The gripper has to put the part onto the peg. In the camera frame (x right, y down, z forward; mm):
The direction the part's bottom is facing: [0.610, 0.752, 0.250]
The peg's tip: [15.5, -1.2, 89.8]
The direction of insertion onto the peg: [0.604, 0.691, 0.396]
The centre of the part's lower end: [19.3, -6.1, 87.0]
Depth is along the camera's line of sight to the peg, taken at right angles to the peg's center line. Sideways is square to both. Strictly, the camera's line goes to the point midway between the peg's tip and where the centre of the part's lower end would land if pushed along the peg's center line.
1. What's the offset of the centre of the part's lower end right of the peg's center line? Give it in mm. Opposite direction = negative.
6
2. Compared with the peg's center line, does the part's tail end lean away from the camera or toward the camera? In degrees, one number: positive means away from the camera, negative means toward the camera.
9
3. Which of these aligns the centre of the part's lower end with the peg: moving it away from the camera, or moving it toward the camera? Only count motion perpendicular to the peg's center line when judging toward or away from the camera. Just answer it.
away
